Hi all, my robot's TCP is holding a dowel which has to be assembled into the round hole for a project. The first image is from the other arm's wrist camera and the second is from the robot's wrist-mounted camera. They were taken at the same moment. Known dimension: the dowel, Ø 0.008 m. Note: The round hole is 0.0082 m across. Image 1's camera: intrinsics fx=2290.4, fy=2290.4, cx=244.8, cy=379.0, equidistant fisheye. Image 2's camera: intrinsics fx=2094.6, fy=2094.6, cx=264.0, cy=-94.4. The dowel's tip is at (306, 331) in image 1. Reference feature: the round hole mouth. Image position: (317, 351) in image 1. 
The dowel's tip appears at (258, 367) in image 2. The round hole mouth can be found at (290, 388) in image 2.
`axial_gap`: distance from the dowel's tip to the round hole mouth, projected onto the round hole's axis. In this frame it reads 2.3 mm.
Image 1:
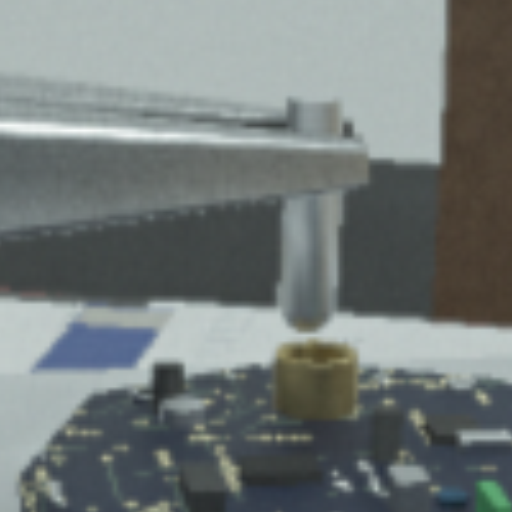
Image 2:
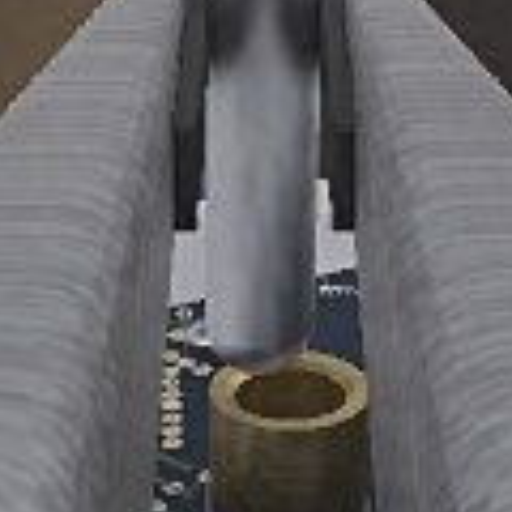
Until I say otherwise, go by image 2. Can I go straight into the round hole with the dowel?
Not yet. Move the dowel 2 mm to the right and 1 mm further from the camera. Then slide it straight in.
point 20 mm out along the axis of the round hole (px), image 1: (321, 215)
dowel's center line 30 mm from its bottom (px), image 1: (314, 126)
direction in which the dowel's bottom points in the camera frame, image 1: [-0.03, 0.94, 0.34]
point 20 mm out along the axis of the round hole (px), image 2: (291, 136)
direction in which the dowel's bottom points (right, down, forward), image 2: [-0.02, 0.96, 0.26]
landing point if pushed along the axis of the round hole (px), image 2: (258, 396)
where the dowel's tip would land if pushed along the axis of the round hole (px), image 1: (306, 347)
